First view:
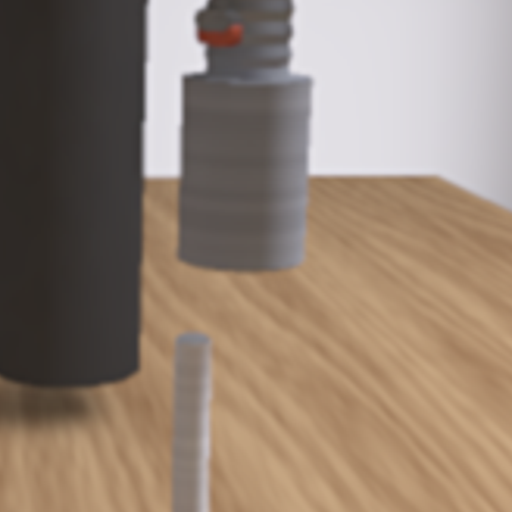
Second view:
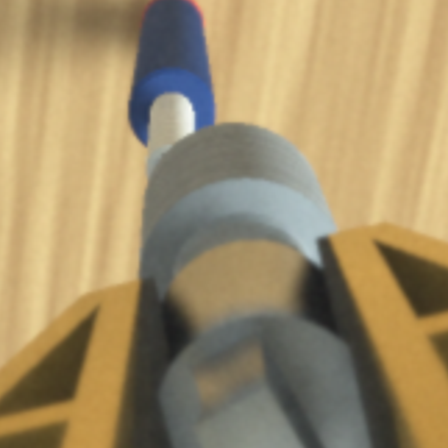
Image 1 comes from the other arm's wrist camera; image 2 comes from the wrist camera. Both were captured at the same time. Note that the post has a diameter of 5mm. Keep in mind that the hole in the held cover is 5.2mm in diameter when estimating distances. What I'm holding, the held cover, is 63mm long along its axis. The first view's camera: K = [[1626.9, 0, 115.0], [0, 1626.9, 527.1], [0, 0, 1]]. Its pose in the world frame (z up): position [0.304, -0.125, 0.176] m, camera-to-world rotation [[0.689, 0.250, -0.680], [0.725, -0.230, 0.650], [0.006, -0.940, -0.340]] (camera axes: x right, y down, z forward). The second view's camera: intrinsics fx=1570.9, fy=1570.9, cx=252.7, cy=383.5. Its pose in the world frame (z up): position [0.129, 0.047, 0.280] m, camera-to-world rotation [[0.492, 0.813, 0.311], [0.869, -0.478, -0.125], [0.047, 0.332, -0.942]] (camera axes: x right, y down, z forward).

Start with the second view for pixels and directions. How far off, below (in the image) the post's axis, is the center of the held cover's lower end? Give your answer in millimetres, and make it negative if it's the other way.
1.7
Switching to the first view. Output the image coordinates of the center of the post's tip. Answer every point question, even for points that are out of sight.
(193, 335)
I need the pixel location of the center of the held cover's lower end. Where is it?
(240, 260)
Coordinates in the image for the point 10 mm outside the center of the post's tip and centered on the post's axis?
(194, 262)
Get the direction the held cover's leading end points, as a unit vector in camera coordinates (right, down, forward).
[-0.01, 0.94, 0.35]
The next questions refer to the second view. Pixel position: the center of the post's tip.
(171, 171)
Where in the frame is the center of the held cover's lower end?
(232, 211)
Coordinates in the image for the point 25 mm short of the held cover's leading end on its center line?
(245, 288)
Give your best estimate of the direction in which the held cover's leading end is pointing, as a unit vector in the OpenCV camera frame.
[-0.05, -0.34, 0.94]
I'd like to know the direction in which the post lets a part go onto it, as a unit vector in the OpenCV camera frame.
[-0.05, -0.33, 0.94]
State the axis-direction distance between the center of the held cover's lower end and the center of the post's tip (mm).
10.3
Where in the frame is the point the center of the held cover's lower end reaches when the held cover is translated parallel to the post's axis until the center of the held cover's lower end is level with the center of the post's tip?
(229, 187)
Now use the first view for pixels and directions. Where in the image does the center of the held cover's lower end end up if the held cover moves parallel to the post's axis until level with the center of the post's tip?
(237, 336)
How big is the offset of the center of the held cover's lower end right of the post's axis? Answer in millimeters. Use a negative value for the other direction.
6.0
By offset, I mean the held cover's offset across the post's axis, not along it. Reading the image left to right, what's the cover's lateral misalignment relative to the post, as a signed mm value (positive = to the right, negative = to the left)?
+6.0 mm
